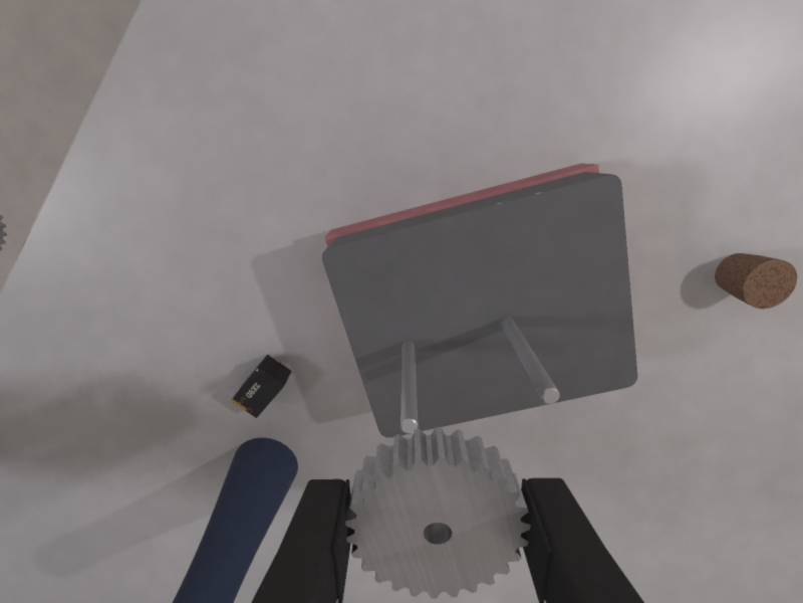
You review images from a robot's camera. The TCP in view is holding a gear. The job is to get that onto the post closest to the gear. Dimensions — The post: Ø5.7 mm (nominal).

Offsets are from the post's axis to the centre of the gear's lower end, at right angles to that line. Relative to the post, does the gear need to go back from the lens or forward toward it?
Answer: Back from the lens, 4.9 mm.
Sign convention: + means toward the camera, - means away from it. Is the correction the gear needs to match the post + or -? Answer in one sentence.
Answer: The correction is -.
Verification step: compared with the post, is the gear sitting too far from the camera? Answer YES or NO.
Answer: NO
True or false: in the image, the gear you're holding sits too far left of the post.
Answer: False
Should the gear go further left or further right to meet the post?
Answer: left
